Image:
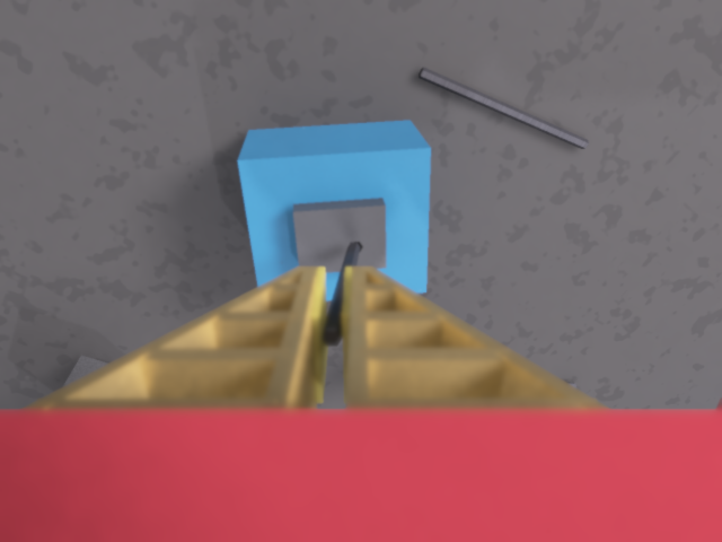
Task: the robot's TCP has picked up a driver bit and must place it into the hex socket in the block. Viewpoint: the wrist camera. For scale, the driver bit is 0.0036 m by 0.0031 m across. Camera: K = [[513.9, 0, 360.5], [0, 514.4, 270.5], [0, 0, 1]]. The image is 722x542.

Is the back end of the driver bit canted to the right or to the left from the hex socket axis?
left

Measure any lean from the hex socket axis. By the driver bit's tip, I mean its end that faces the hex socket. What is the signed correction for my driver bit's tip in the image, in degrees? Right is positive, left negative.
-5°

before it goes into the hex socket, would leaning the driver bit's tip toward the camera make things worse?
no

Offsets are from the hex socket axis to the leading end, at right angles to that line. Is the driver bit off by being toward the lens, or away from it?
Toward the lens, 1.9 mm.

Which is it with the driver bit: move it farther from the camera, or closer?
Move it farther from the camera, 1.9 mm.

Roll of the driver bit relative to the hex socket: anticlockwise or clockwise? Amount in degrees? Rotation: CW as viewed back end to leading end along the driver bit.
clockwise, 3°

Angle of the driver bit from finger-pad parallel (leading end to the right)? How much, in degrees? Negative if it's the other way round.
+2

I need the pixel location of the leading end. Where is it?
(353, 247)

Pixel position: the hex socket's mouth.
(356, 247)

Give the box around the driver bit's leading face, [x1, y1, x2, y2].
[348, 241, 359, 252]

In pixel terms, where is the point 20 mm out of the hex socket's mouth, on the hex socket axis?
(362, 281)

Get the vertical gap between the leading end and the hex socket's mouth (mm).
3.3 mm

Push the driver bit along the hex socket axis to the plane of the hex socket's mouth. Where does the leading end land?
(353, 242)

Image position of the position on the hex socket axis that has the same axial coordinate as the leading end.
(357, 252)
